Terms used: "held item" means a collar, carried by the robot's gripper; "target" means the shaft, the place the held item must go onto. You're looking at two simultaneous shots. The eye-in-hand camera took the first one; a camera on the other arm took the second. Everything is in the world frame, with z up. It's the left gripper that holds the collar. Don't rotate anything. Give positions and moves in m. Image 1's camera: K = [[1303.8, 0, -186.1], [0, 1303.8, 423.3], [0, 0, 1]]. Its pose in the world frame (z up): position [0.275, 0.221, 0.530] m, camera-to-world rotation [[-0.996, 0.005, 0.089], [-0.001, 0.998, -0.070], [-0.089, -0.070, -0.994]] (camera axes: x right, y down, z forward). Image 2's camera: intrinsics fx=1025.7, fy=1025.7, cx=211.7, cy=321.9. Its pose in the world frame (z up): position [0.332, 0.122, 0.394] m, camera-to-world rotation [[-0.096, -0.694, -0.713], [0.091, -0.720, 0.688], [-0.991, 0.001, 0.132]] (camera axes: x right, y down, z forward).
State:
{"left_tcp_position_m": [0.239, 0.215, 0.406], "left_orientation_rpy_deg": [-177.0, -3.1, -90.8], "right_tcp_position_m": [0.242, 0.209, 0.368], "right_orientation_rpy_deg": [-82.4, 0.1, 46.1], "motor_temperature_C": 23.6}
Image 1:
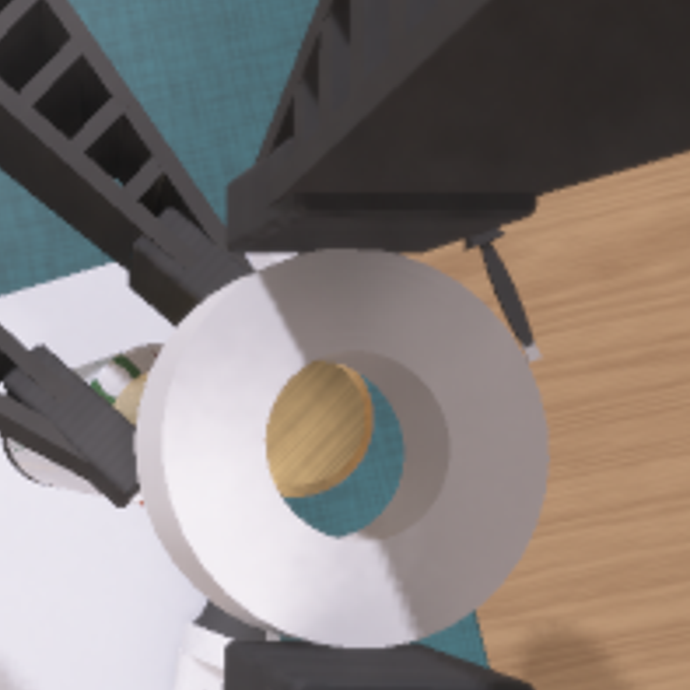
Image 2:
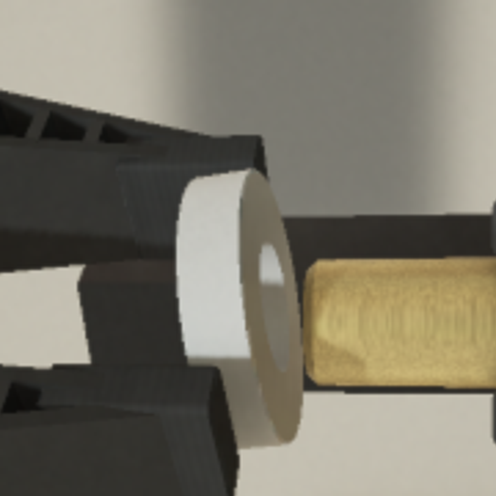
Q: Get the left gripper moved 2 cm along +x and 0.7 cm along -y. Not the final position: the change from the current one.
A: [0.020, -0.007, 0.000]
